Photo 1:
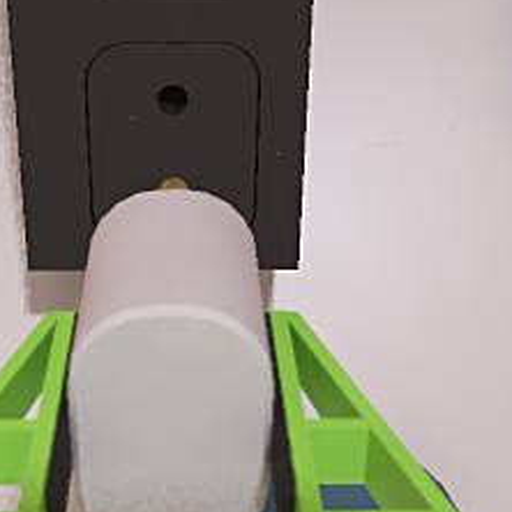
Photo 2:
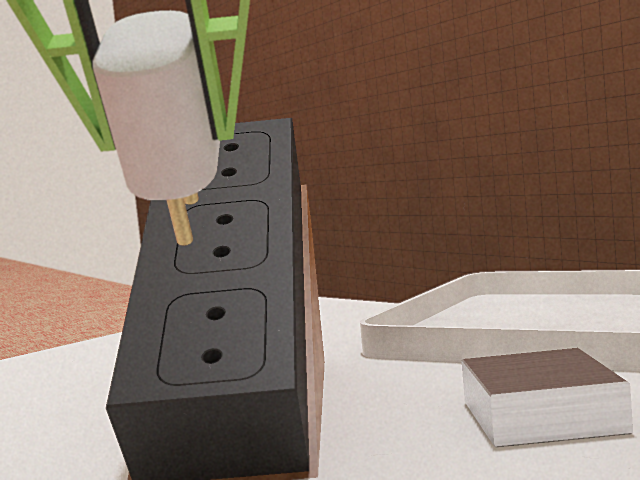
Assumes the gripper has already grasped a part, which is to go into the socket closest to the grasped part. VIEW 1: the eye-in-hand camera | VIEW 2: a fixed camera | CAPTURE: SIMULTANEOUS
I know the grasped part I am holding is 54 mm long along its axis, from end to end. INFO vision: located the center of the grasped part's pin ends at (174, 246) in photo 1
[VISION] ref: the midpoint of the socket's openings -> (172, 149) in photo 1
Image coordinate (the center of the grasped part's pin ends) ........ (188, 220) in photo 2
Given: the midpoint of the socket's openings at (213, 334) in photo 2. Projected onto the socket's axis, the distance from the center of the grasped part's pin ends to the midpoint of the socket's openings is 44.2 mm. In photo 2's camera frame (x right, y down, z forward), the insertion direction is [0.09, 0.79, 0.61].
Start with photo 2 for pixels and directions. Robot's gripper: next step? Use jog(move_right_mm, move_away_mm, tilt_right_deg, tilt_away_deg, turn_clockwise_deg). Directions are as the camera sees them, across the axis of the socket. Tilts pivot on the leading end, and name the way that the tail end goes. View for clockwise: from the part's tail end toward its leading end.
jog(-0.3, 0.5, 0, 0, 0)
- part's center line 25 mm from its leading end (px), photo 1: (172, 321)
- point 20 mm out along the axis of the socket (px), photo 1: (172, 187)
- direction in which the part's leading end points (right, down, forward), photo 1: [0.01, -0.50, 0.87]
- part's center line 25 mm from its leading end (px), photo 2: (170, 144)
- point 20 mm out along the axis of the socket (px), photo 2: (202, 285)
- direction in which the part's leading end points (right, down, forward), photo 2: [0.10, 0.79, 0.61]
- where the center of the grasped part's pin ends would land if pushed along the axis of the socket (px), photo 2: (215, 334)
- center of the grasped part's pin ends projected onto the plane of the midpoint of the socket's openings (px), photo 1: (174, 151)
